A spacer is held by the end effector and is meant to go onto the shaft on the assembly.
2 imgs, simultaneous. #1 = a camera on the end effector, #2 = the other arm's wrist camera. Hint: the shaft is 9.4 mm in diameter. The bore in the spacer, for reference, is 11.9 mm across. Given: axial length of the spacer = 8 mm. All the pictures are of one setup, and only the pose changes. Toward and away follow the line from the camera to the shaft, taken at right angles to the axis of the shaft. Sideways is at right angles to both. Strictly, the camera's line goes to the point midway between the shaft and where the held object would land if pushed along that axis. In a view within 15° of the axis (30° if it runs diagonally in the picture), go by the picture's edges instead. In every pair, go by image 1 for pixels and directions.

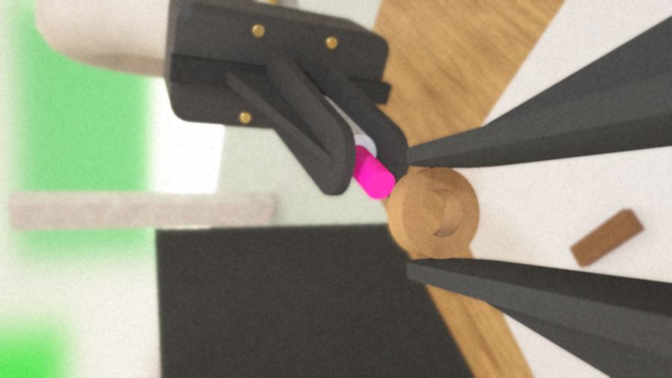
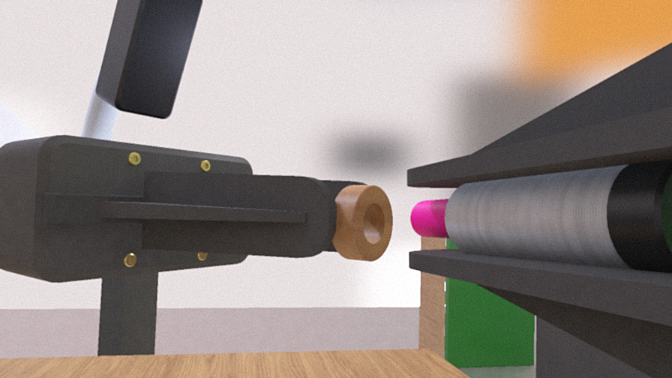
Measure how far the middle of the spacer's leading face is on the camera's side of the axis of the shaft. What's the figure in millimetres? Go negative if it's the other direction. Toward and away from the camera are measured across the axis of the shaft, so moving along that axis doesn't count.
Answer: 1
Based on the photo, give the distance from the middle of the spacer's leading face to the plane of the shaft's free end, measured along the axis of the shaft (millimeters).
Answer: 22

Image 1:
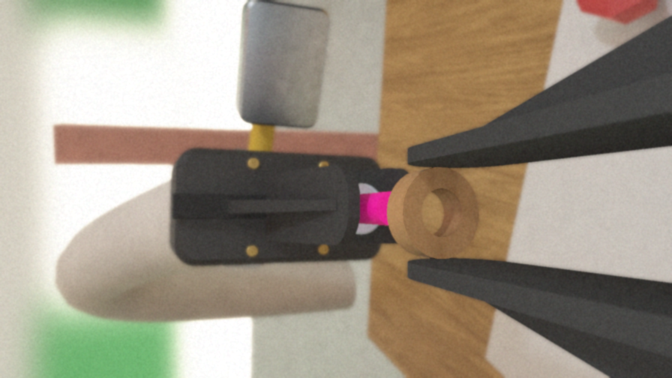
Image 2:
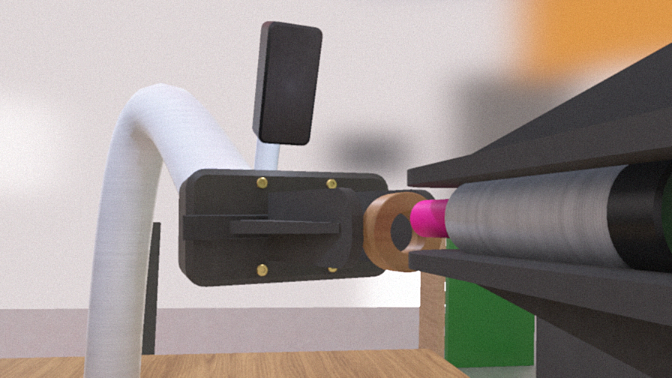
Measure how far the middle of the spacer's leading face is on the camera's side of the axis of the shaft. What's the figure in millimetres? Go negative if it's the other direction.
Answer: -4
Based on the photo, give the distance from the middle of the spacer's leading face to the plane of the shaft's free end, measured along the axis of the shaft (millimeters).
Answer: 11

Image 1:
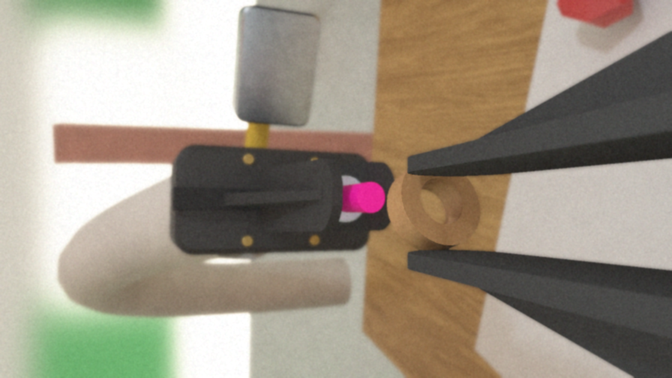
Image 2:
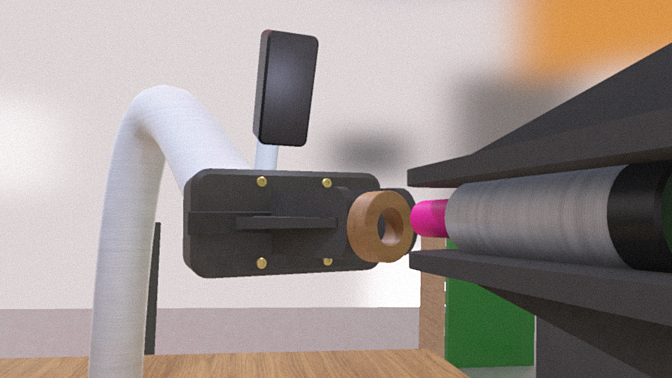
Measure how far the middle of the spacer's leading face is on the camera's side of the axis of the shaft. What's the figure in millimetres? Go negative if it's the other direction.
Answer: -2
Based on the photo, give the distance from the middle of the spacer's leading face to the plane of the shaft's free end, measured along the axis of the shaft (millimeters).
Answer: 27
